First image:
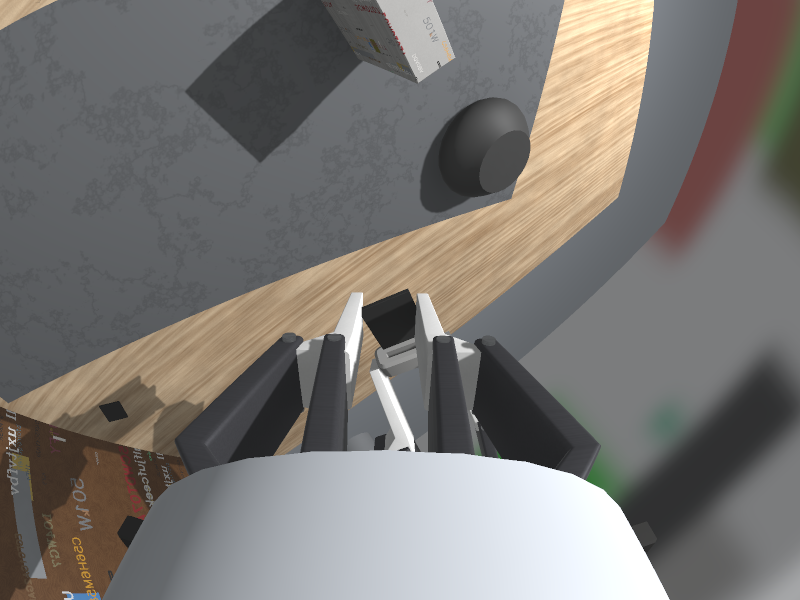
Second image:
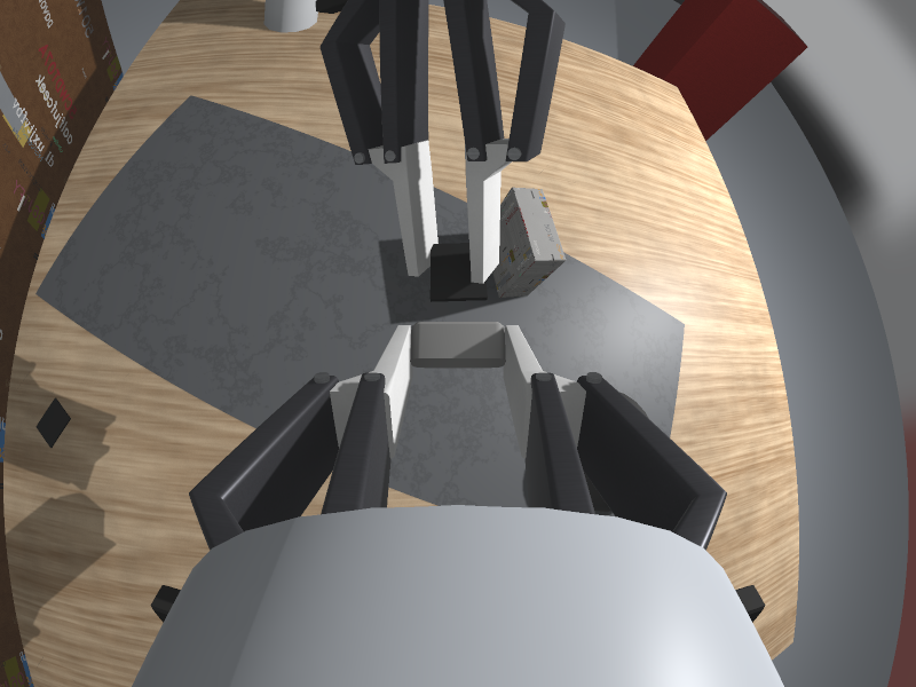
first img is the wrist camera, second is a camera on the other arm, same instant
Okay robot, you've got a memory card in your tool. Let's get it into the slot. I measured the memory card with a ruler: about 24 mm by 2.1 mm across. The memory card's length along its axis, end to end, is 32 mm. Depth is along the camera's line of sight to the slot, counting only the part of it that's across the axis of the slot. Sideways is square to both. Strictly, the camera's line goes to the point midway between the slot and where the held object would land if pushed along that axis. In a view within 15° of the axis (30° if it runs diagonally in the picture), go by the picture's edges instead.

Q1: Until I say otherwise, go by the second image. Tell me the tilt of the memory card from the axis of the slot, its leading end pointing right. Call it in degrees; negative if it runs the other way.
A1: +2

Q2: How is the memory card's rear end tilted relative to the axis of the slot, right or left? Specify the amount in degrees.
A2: left, 2°

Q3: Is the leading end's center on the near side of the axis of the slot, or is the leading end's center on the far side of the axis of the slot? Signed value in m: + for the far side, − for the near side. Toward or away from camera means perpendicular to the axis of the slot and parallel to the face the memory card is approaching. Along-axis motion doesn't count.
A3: -0.001

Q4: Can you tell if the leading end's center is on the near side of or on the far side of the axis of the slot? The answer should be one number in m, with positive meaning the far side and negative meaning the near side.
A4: -0.001

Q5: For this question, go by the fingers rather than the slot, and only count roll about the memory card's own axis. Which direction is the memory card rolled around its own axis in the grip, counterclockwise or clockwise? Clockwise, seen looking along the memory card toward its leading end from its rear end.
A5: counterclockwise

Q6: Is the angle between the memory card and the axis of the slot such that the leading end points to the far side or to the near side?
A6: near side
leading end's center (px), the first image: (404, 339)
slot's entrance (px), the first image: (409, 347)
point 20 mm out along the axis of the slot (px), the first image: (400, 331)
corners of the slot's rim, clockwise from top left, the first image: (385, 352), (430, 336), (432, 341), (387, 358)
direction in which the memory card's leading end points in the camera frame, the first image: [0.31, 0.62, 0.72]
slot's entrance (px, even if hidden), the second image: (458, 325)
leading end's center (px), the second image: (459, 299)
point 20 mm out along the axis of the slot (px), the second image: (458, 281)
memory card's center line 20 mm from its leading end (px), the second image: (457, 263)
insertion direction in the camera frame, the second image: [0.00, 0.95, -0.32]
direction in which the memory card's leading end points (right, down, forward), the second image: [0.04, 0.87, -0.50]
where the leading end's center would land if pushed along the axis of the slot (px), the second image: (459, 324)
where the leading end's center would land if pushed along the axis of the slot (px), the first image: (409, 348)
